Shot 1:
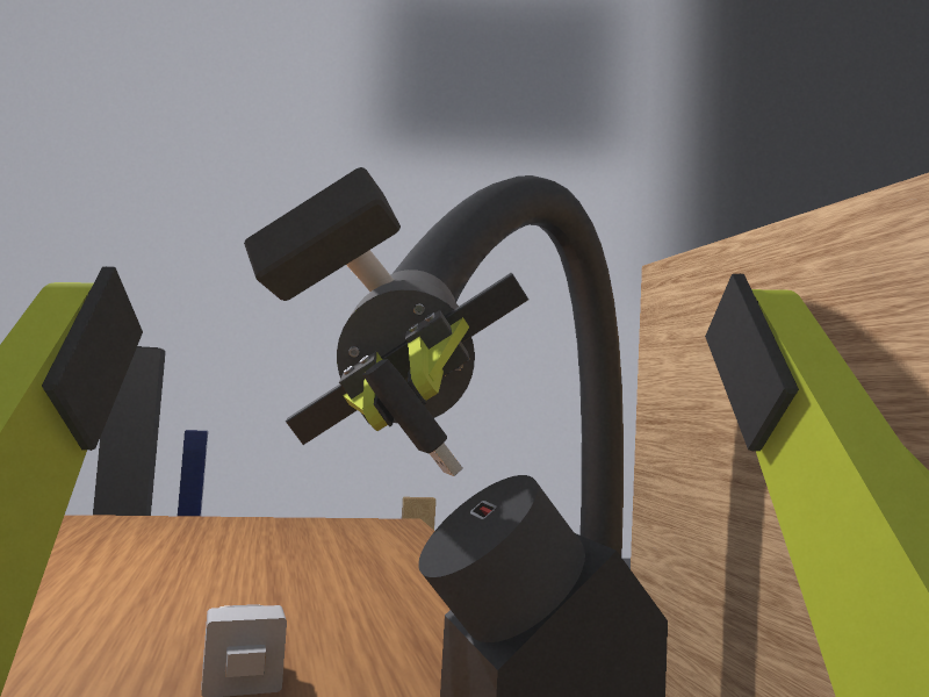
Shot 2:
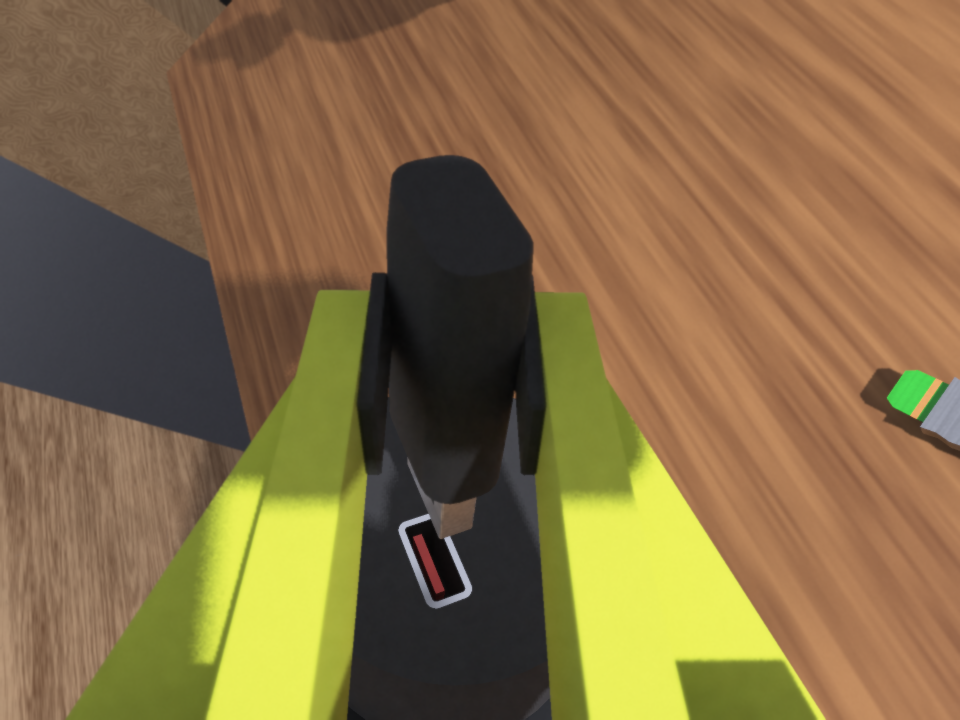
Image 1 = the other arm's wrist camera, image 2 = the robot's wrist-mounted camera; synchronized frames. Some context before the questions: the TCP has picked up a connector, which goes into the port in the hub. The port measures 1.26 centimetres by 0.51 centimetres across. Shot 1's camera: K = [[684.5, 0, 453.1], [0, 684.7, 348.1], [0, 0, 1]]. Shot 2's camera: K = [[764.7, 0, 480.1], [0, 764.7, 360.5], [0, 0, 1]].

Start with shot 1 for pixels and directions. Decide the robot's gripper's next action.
It's lined up and straight, so push it straight in.
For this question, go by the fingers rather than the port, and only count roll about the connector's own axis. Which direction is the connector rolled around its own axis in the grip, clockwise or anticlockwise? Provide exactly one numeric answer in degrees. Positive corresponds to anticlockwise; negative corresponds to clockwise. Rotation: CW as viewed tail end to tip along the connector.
+22
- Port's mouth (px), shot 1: (483, 509)
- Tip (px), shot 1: (453, 470)
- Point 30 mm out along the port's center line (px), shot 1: (433, 444)
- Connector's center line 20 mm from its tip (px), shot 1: (419, 426)
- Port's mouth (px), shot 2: (434, 558)
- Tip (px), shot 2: (438, 495)
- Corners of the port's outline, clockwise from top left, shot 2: (403, 528), (435, 517), (466, 590), (433, 603)
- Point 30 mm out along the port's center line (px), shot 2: (443, 443)
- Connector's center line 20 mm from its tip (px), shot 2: (445, 401)
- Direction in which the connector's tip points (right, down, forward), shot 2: [-0.08, 0.65, 0.76]
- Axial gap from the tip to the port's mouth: 18.2 mm
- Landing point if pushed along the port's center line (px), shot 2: (434, 558)
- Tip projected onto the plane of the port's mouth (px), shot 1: (483, 509)
